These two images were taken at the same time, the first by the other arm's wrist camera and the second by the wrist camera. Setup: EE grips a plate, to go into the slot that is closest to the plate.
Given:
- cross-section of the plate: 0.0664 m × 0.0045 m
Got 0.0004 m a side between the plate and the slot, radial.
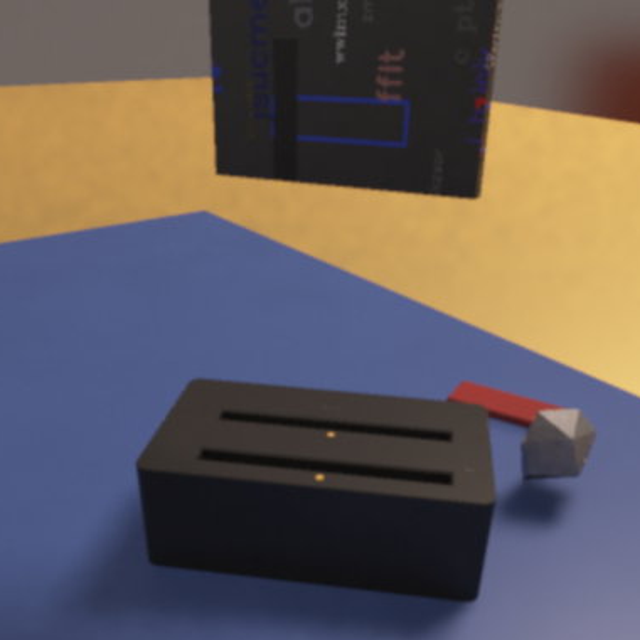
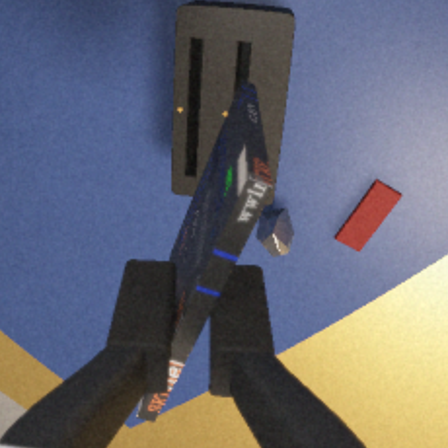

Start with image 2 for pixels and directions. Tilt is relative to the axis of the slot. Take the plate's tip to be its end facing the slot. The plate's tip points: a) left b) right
a
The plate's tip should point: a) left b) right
b
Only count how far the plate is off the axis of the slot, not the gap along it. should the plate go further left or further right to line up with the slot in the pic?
further right
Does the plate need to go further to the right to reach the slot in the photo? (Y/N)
Y
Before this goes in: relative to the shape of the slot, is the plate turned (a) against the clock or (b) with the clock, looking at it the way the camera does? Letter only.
b
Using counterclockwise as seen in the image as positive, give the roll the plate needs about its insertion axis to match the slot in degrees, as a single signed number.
17.4
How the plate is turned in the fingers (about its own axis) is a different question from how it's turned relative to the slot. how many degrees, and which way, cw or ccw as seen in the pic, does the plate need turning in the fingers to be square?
17.4° ccw
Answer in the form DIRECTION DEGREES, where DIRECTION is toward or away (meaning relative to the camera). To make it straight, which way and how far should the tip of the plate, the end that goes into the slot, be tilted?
toward 1.9
